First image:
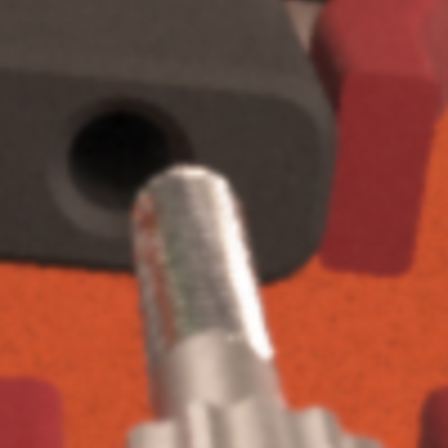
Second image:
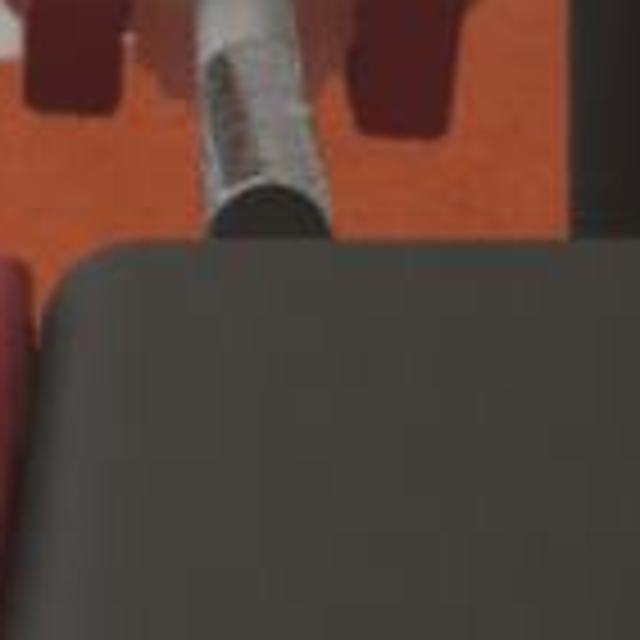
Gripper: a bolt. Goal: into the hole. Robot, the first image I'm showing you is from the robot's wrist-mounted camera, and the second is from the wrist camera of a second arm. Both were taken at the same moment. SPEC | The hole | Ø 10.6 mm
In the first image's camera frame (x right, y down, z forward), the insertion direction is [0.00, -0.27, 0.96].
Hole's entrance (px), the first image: (120, 168)
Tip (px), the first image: (185, 216)
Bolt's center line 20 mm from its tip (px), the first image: (201, 311)
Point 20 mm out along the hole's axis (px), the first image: (127, 238)
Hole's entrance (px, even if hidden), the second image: (357, 370)
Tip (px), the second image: (270, 239)
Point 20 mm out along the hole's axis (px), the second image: (337, 237)
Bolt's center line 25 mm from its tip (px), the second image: (256, 123)
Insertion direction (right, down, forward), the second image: [0.00, 0.31, -0.95]
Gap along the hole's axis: 16.7 mm
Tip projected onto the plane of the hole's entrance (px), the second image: (279, 351)
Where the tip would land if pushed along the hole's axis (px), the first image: (175, 159)
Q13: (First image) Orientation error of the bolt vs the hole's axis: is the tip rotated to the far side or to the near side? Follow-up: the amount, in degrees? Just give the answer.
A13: 3° to the near side
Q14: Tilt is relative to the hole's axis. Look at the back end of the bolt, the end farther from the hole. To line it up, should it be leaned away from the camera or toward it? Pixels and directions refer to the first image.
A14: Toward it
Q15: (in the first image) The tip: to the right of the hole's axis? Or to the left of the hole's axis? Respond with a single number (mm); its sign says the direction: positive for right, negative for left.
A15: +5.4
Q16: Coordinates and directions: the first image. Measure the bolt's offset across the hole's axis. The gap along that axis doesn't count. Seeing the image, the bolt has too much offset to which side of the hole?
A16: The right
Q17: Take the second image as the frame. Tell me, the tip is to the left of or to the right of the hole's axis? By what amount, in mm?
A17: 5.0 mm left
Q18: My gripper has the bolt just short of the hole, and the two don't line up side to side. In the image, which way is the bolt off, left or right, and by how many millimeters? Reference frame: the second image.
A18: Left, 5.0 mm
